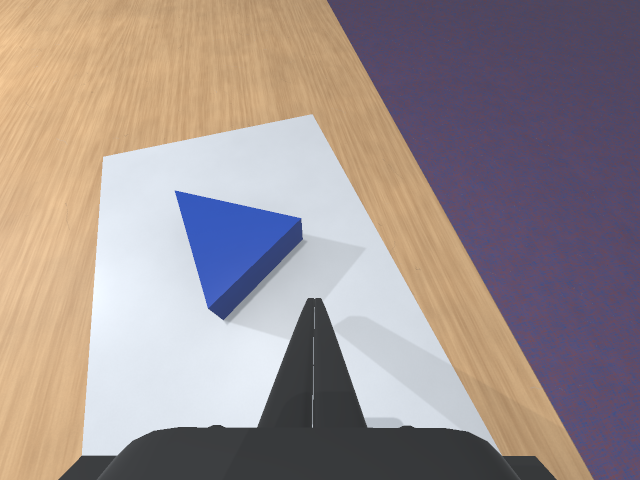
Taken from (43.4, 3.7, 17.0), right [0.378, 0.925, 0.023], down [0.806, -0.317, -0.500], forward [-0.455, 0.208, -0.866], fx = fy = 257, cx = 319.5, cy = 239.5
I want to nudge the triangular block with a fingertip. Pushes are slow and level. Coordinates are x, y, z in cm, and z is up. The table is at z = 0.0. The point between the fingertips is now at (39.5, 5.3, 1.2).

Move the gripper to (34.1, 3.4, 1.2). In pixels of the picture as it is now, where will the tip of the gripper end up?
(260, 245)

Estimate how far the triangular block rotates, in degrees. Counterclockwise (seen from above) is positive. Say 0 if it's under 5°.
15
